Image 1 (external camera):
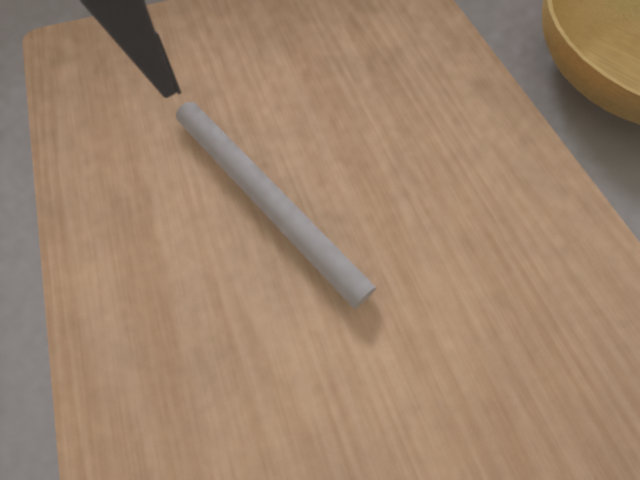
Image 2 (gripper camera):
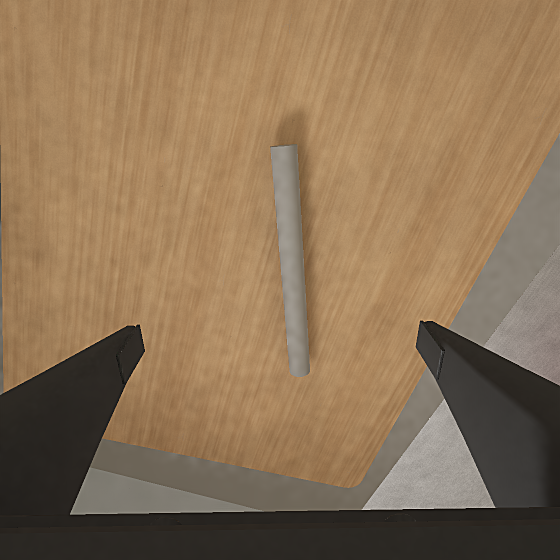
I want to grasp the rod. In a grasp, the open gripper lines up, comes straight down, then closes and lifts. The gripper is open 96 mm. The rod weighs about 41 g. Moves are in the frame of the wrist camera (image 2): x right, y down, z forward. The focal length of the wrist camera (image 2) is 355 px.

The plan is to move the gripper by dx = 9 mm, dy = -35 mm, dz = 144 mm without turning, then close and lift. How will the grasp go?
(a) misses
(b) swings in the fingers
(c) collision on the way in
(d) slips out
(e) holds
e

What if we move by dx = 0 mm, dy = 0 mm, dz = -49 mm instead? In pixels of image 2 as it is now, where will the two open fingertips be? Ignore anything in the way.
(54, 375) and (506, 368)

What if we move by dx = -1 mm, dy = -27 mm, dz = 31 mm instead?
(168, 265) and (388, 262)

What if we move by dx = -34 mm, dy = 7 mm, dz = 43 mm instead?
(106, 337) and (310, 334)

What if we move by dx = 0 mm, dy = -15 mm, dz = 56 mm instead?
(185, 290) and (374, 287)

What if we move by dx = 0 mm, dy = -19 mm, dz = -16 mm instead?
(122, 285) and (437, 280)

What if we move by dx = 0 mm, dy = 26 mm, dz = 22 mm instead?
(163, 392) and (396, 389)

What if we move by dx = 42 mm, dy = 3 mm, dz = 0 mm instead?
(264, 346) and (538, 341)
